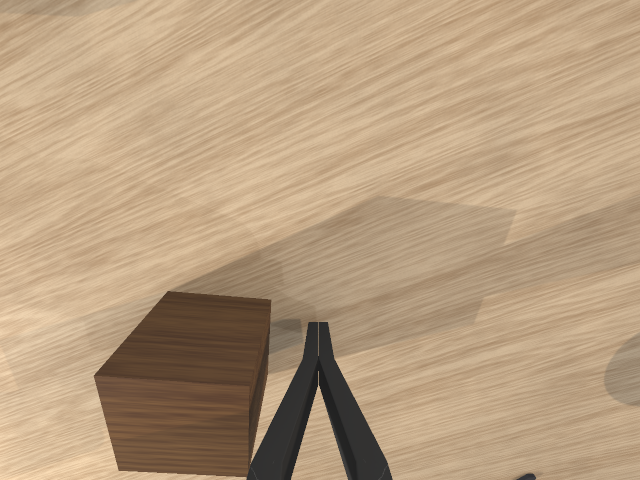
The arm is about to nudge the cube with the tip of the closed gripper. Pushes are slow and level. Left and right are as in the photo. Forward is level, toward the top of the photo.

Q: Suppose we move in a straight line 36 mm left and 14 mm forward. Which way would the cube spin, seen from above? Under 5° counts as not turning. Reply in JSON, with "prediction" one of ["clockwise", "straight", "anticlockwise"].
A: {"prediction": "anticlockwise"}

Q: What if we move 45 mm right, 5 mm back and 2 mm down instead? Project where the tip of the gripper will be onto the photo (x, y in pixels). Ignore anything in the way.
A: [400, 339]

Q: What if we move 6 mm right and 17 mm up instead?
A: [330, 358]

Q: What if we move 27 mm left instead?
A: [266, 335]

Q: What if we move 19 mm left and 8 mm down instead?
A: [284, 324]
